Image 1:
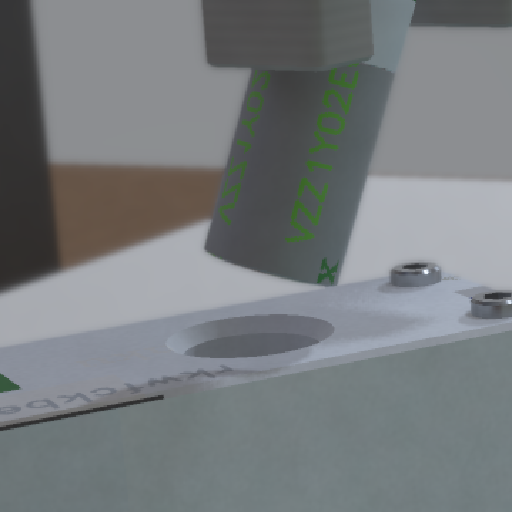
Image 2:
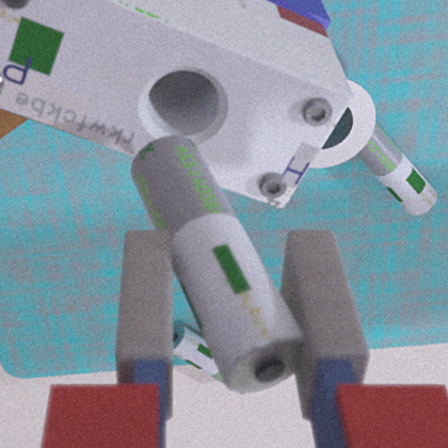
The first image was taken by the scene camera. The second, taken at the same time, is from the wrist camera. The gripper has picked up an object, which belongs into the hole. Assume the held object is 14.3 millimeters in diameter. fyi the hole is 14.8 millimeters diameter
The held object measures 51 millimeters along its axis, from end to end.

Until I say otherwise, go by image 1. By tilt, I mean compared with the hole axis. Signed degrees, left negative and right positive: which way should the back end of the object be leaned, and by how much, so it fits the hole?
-20°
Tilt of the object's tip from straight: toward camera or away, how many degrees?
Toward, 7°
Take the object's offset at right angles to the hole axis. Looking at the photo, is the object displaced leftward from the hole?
No
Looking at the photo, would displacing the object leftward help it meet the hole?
Yes
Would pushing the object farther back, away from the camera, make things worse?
No
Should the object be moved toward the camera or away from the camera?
away from the camera
